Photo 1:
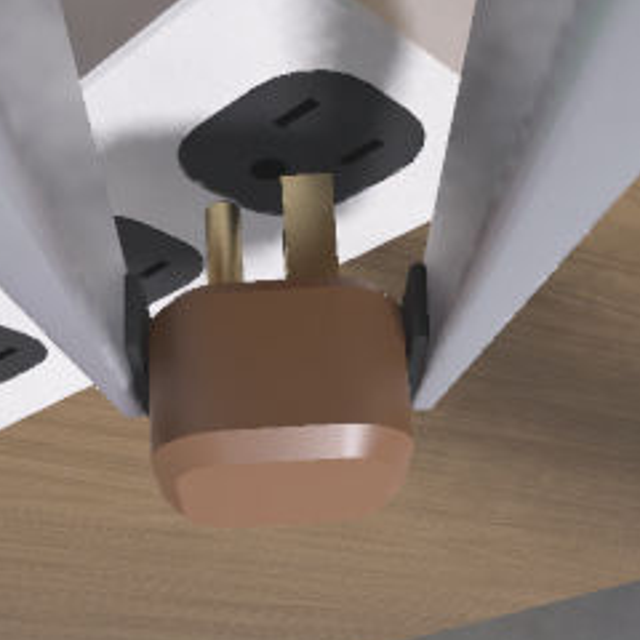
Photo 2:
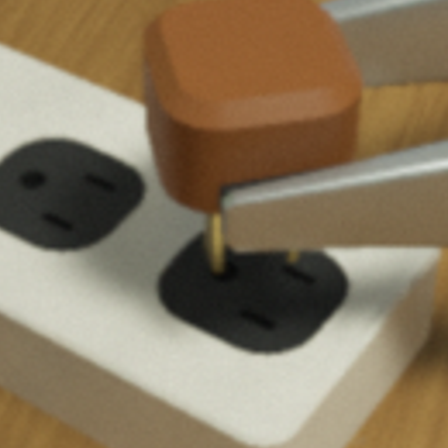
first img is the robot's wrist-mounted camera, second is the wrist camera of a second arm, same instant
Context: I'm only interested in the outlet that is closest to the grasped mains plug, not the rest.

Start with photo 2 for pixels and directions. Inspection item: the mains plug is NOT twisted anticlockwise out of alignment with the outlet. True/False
True
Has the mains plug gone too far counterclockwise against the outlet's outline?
No
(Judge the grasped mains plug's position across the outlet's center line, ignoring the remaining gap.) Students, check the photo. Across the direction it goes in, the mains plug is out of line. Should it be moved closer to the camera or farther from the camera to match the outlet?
Closer
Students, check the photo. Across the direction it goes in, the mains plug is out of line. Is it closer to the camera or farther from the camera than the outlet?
Farther
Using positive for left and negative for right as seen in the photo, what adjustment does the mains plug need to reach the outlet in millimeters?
-2 mm
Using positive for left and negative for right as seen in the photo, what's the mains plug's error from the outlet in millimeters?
+2 mm
